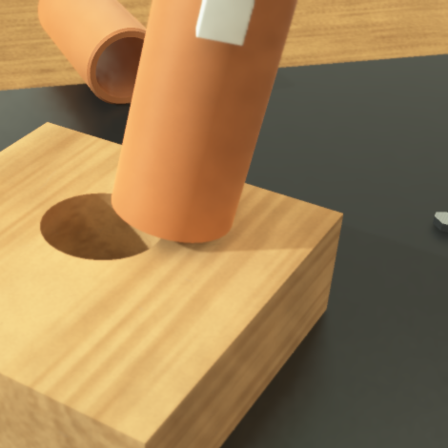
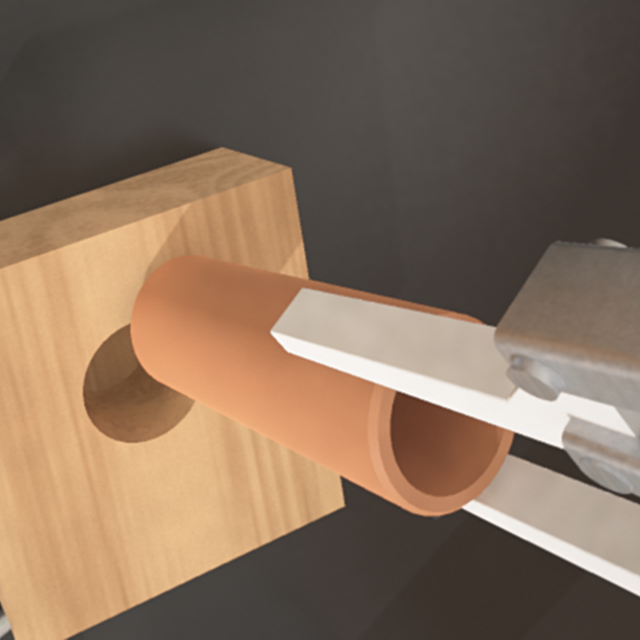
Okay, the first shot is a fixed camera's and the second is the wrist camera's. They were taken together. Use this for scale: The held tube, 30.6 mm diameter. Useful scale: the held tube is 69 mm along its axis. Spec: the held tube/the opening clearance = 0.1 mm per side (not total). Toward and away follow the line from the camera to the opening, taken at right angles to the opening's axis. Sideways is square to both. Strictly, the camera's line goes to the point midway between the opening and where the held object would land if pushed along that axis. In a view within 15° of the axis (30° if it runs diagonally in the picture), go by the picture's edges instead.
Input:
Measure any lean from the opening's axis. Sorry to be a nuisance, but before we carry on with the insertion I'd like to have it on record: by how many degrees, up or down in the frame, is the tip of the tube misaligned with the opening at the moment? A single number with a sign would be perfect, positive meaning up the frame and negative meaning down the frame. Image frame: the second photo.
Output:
-10°

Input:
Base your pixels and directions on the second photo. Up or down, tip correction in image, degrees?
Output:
Up 10°

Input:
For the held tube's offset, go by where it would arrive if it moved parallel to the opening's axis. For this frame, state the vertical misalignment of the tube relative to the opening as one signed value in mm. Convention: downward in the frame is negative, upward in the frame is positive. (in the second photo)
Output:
+17 mm

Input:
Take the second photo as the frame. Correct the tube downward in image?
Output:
Yes
